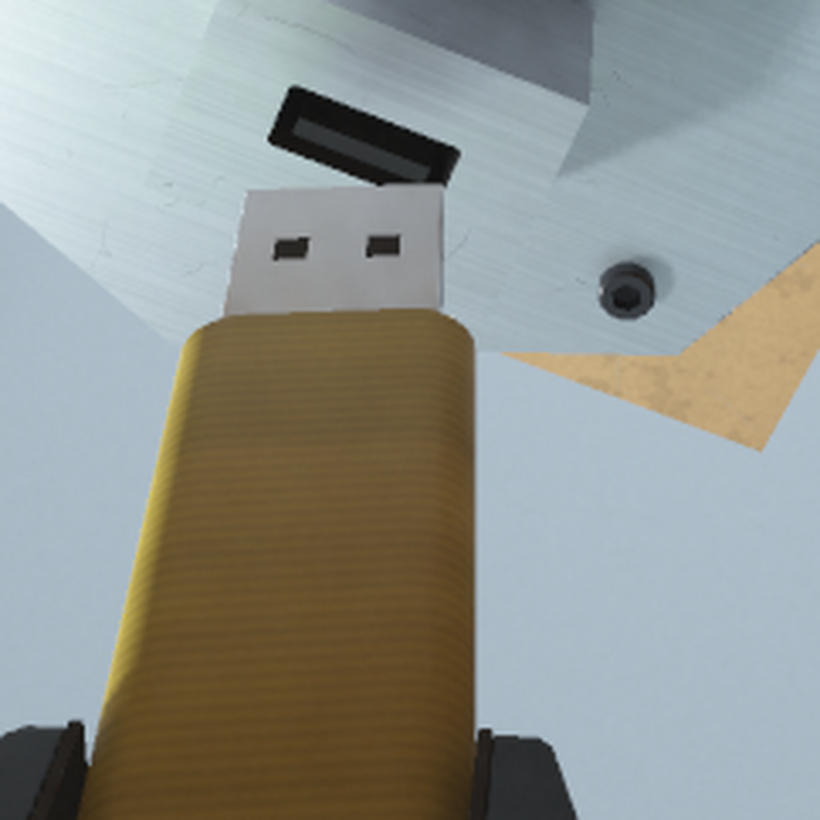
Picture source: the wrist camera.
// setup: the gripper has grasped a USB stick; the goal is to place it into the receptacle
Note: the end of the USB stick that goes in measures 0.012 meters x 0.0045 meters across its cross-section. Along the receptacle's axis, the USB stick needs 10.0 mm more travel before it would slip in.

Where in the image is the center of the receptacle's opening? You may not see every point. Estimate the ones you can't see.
[364, 146]
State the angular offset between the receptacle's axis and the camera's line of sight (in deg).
31°
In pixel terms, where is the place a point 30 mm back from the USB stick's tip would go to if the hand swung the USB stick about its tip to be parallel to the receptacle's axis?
[233, 586]
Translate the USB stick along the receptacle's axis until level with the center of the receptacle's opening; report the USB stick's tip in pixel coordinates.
[370, 132]
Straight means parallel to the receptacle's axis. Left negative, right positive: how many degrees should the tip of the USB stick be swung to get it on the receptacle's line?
7°
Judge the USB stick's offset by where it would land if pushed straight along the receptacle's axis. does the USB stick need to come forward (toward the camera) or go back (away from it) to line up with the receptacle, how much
back, 1.2 mm
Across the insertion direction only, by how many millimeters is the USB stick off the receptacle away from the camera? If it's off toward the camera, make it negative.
-1.2 mm
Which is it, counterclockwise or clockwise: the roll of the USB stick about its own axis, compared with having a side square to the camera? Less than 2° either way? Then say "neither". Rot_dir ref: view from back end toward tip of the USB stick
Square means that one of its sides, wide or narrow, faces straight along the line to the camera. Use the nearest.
counterclockwise
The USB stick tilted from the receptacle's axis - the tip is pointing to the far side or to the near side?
near side
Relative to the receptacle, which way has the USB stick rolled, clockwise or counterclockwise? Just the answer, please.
counterclockwise
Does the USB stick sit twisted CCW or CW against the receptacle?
It sits twisted 23° CCW.
